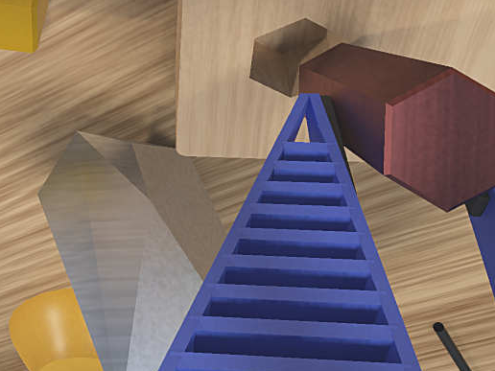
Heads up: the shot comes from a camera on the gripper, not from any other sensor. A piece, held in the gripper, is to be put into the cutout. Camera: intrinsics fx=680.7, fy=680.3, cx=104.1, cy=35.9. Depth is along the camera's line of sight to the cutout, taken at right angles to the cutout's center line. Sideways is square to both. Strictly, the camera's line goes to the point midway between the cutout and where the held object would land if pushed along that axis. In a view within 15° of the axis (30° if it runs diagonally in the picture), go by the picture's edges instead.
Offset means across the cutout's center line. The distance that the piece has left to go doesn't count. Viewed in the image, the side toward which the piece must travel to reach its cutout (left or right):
Left
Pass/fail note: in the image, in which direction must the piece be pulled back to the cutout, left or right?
Left
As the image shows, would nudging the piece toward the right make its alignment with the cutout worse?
Yes
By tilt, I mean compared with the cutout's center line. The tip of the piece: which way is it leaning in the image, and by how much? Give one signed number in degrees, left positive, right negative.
12°
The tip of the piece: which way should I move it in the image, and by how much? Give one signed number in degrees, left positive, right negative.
-12°
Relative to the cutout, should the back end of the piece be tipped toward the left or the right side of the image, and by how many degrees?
Toward the left side, 12 degrees
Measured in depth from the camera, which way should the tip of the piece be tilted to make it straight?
Toward the camera
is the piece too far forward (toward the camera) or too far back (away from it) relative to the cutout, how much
too far back, 2.6 mm
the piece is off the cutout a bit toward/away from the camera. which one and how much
away, 2.6 mm
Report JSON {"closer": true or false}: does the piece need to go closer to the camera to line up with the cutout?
{"closer": true}
